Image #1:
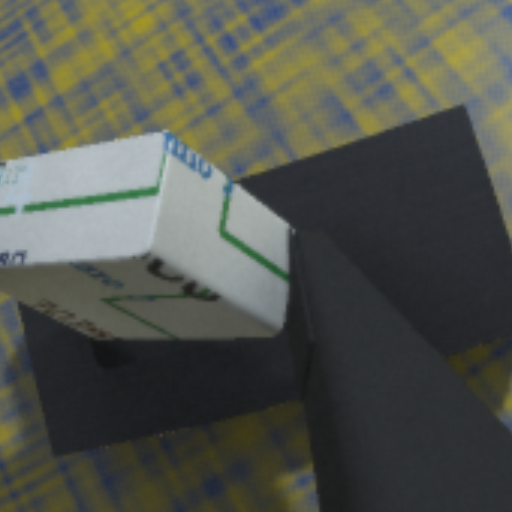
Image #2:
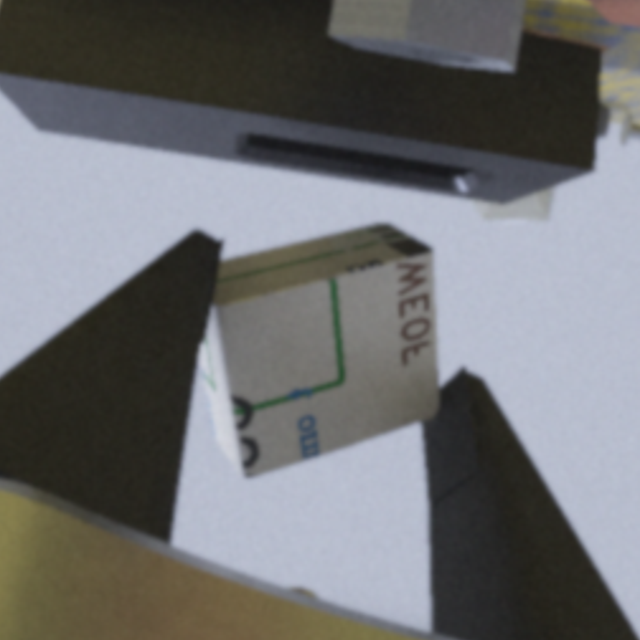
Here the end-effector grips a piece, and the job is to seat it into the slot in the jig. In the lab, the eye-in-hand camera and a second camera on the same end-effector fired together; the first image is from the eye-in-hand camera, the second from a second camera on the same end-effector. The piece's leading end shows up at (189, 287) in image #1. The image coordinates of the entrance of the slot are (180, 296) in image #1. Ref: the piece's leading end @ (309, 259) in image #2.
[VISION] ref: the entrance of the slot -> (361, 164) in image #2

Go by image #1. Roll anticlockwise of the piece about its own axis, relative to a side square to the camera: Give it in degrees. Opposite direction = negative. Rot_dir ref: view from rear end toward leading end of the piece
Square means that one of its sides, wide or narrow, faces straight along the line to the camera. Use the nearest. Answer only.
27

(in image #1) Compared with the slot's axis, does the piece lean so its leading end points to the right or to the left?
Right

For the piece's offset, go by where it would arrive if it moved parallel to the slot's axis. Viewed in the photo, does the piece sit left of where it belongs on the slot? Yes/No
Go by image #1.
No

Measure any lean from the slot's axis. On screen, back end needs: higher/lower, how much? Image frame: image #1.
Lower, 19°

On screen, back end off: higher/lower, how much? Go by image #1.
Higher, 19°

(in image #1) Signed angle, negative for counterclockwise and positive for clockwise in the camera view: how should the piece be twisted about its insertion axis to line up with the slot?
-17°

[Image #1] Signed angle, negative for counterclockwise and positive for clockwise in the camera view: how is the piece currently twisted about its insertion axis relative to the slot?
17°

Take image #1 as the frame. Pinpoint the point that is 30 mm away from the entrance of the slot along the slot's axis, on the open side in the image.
(128, 293)

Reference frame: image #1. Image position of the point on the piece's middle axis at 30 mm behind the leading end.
(72, 216)

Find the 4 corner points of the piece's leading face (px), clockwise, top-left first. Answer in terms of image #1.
(113, 244), (298, 225), (282, 337), (91, 340)

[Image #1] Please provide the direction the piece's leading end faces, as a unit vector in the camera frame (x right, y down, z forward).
[0.62, 0.50, 0.61]

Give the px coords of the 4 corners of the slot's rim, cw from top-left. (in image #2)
(248, 134), (489, 173), (456, 190), (243, 156)

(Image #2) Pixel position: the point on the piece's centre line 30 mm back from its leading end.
(324, 405)

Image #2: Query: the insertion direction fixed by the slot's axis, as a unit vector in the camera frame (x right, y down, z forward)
[0.13, -0.97, 0.19]

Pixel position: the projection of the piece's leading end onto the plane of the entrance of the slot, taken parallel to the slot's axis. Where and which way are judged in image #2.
(323, 157)

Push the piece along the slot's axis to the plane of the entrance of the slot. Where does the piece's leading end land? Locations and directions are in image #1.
(214, 289)
